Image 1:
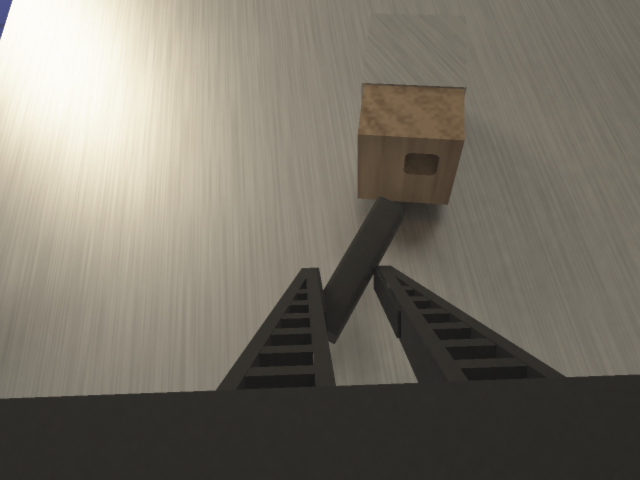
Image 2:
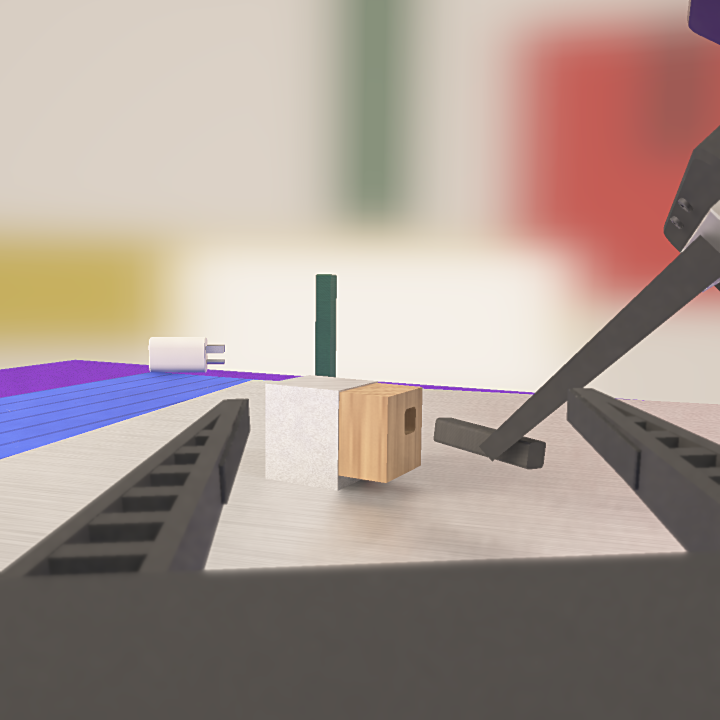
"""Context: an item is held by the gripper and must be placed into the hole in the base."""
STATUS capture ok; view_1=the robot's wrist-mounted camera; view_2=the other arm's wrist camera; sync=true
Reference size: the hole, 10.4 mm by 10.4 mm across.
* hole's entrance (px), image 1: x=421, y=164
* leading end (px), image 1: x=390, y=209
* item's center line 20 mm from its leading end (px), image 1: x=360, y=262
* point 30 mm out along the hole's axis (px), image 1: x=417, y=246
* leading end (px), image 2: x=443, y=429
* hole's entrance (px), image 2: x=410, y=420
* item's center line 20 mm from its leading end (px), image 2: x=483, y=440
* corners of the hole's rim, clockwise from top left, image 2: x=404, y=409, x=415, y=405, x=415, y=431, x=404, y=435
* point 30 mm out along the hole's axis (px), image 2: x=482, y=428
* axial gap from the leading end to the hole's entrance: 17.6 mm
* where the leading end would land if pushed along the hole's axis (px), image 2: x=400, y=424
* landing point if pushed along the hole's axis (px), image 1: x=394, y=163
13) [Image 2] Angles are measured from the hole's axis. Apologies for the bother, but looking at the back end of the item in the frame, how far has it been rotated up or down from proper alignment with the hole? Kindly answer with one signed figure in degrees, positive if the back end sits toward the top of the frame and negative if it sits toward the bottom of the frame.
-6°
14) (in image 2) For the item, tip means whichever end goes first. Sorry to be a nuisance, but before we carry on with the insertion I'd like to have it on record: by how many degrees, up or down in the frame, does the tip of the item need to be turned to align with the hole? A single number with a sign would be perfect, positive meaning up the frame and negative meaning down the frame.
-6°
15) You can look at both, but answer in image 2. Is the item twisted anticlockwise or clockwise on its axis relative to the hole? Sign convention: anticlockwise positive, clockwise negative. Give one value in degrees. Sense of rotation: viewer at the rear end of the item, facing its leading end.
-5
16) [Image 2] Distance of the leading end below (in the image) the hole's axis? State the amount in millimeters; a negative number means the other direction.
1.9
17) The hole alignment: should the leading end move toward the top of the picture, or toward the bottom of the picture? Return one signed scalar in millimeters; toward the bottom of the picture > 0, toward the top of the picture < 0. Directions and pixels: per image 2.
-1.9
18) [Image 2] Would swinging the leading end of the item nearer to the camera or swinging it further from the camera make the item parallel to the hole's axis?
nearer
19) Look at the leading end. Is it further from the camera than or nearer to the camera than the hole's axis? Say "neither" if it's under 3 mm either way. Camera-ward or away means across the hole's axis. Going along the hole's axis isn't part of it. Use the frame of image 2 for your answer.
nearer
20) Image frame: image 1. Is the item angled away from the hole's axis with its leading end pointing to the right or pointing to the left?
right
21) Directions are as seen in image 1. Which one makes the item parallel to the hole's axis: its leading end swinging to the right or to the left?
left
